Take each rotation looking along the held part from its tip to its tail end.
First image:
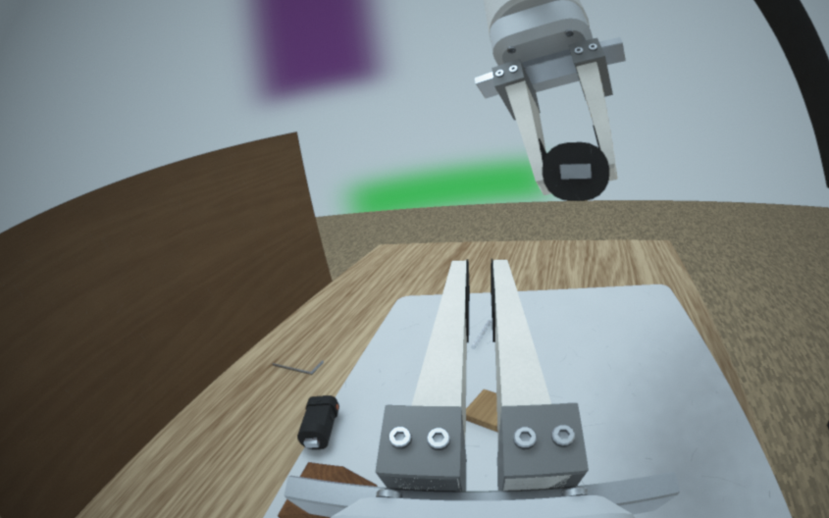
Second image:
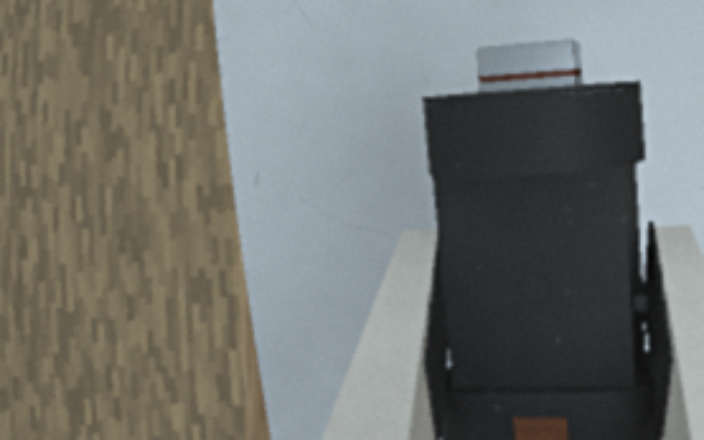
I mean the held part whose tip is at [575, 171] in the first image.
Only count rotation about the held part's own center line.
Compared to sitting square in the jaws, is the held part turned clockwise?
yes
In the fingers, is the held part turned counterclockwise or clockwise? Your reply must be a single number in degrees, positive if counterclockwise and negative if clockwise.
-11
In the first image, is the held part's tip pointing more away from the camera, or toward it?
toward
